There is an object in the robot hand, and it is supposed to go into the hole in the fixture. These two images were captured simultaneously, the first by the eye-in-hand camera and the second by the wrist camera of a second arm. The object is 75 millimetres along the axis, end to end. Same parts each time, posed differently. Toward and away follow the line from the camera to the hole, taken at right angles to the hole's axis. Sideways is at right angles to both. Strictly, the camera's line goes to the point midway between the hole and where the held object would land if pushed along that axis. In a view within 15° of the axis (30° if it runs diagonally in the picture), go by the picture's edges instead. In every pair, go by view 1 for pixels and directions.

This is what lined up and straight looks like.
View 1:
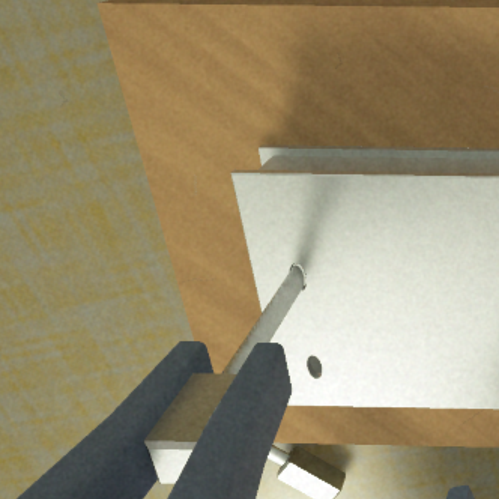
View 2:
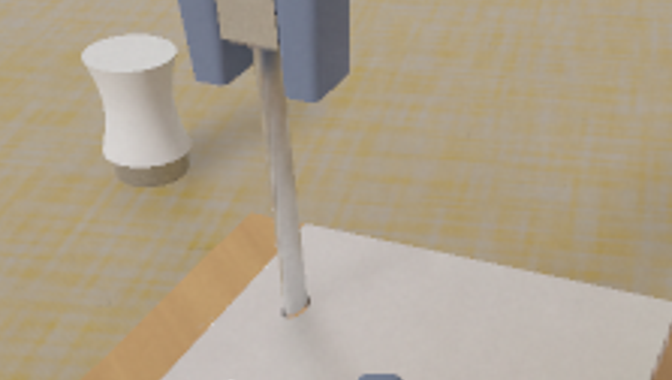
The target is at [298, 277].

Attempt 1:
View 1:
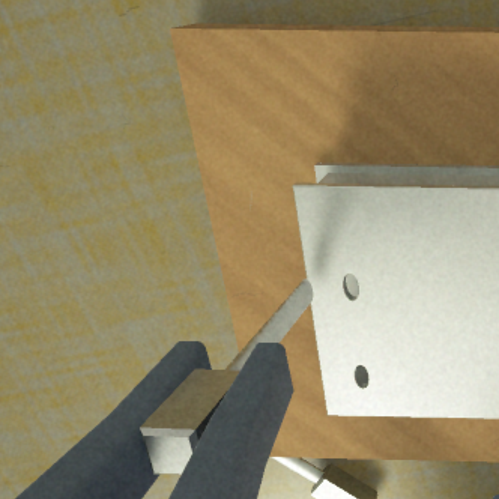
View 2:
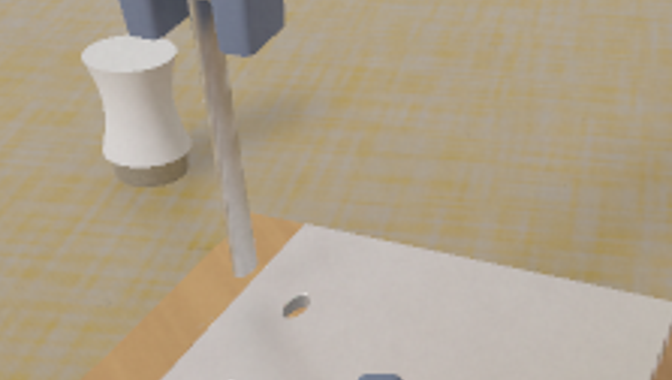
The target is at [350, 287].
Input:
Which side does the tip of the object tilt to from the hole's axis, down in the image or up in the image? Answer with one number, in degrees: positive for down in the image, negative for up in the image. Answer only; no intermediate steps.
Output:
1
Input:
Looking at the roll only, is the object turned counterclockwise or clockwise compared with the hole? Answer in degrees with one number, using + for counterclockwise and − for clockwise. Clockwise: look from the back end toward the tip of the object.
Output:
0
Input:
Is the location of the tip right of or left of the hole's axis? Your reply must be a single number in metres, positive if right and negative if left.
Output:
-0.0104
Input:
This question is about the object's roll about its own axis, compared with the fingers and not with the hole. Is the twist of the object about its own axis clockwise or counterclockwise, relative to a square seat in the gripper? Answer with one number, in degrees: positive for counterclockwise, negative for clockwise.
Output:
0
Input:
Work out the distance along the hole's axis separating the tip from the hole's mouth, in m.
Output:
0.0053 m
